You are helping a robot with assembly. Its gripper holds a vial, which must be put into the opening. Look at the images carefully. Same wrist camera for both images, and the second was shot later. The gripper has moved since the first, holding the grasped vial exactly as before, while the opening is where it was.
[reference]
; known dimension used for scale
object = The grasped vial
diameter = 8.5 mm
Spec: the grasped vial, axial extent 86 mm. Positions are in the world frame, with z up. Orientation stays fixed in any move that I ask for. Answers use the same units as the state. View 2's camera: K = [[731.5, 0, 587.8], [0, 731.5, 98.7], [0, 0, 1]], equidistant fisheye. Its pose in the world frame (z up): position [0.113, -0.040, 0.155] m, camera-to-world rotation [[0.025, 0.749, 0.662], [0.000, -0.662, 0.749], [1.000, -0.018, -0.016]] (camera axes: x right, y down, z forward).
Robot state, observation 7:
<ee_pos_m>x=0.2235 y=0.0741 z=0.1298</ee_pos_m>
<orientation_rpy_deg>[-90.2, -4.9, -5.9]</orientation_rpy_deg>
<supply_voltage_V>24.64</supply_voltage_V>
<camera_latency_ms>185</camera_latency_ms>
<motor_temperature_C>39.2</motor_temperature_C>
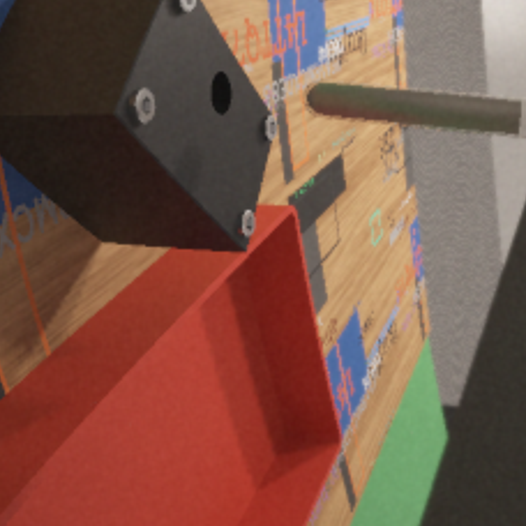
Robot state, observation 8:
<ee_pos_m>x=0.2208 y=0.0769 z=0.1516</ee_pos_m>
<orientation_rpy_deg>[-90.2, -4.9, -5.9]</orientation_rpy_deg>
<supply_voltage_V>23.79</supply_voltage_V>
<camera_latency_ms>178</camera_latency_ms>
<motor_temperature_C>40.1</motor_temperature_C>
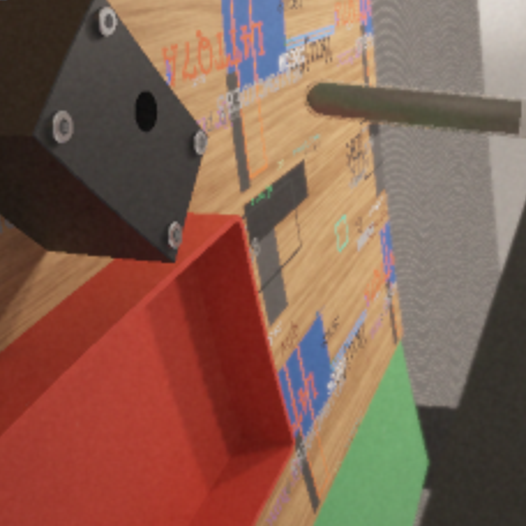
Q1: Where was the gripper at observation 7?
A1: x=0.2235 y=0.0741 z=0.1298

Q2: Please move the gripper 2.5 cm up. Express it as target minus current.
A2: x=0.0000 y=0.0000 z=0.0250
